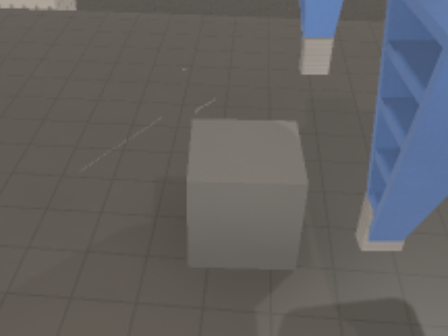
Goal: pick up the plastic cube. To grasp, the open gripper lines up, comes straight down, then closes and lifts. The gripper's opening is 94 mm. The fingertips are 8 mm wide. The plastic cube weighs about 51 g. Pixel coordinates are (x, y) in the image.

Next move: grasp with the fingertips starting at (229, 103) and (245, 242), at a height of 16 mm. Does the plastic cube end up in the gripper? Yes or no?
Yes
